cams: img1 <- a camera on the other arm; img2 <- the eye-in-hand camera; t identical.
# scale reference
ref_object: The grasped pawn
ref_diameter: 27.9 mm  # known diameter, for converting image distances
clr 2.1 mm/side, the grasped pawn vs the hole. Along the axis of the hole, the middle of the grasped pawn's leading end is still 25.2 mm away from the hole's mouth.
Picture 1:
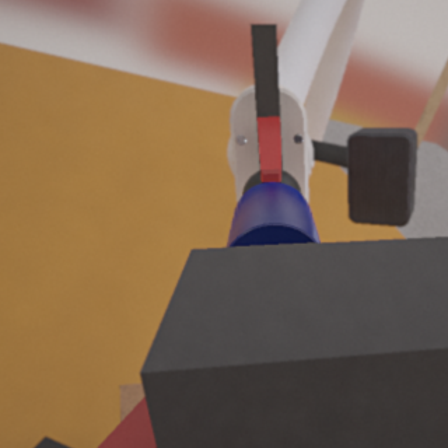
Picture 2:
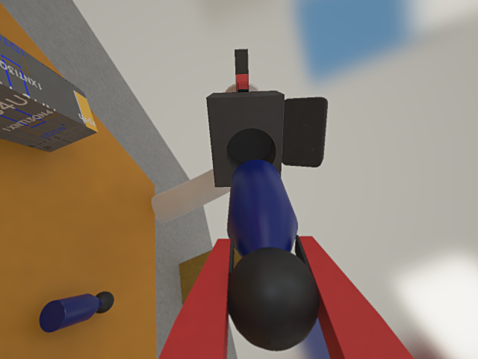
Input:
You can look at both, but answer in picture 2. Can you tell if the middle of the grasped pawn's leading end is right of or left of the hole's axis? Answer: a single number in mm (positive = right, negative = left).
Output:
0.4
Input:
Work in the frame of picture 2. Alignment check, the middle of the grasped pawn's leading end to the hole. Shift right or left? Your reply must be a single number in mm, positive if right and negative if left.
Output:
-0.4
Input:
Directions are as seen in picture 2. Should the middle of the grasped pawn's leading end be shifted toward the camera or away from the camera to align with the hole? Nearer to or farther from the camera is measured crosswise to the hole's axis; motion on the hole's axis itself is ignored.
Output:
Toward
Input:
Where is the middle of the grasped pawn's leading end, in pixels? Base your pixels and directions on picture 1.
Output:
(275, 272)
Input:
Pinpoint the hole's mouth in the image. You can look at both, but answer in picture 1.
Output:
(318, 327)
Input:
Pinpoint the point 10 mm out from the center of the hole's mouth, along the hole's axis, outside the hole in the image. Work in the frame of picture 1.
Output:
(314, 304)
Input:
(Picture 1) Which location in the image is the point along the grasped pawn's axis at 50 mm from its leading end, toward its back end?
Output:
(273, 213)
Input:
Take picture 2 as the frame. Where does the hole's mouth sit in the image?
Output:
(251, 153)
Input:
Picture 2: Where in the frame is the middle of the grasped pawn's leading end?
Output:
(255, 182)
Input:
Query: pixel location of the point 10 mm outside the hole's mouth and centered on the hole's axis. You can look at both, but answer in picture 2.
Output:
(251, 158)
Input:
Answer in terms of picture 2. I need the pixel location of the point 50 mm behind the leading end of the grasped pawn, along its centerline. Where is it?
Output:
(264, 243)
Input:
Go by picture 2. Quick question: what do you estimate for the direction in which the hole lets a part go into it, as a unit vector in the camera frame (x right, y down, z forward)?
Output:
[0.00, -0.43, 0.90]
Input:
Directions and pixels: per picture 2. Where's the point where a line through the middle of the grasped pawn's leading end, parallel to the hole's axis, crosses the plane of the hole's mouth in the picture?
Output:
(253, 166)
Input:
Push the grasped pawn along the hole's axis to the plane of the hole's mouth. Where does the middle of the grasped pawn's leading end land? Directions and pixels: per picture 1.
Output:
(277, 325)
